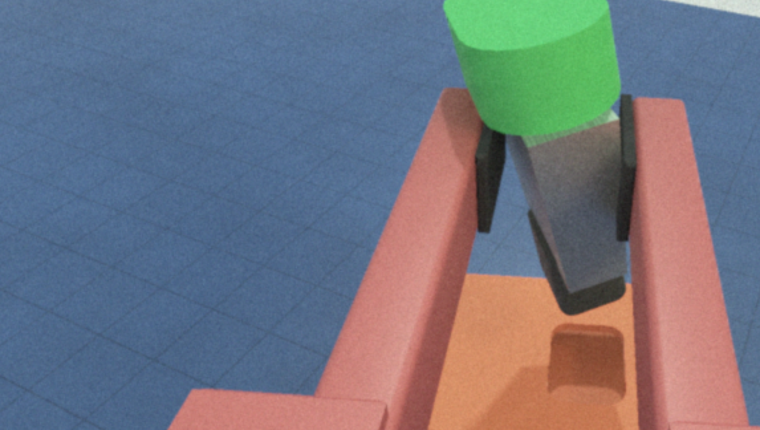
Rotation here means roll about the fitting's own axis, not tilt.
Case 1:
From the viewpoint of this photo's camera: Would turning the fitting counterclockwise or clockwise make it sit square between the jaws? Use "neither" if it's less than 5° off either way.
clockwise

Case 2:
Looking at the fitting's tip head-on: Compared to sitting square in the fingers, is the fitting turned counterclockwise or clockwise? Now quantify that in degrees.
clockwise, 20°

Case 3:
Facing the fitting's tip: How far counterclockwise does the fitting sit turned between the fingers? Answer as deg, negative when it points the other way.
-20
